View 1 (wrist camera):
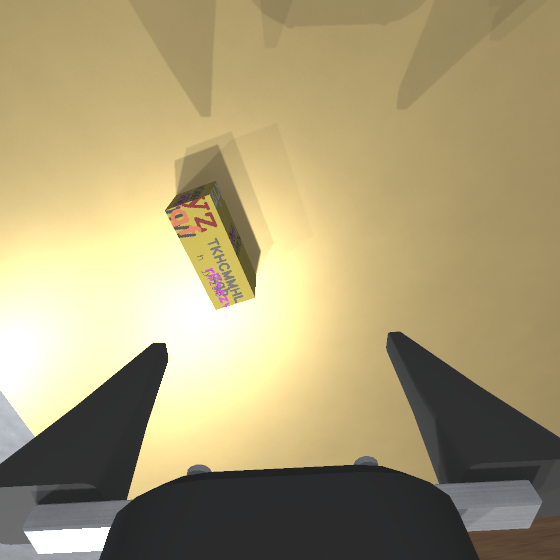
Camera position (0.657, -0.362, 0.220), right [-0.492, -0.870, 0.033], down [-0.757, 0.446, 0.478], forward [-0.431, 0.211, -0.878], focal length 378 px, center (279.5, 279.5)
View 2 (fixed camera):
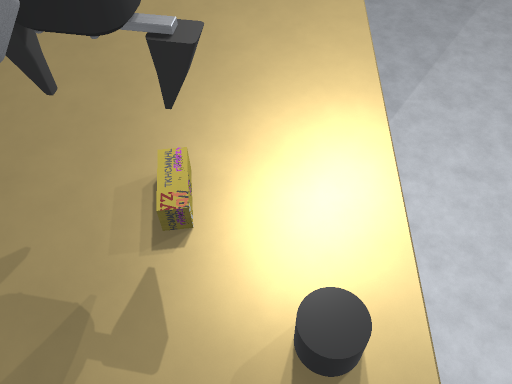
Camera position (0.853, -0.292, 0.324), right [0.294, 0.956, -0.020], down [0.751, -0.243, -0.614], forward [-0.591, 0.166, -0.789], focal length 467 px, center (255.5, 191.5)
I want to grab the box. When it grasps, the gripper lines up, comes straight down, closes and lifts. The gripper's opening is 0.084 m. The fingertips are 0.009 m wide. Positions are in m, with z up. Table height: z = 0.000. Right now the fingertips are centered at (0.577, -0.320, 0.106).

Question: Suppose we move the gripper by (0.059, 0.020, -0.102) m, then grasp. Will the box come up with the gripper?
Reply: No.

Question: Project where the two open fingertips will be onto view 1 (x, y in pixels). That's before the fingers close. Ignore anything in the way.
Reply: (114, 177) and (264, 171)

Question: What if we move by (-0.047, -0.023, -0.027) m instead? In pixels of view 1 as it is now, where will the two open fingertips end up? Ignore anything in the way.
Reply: (278, 360) and (451, 352)

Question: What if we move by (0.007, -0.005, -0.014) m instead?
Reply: (175, 311) and (383, 302)
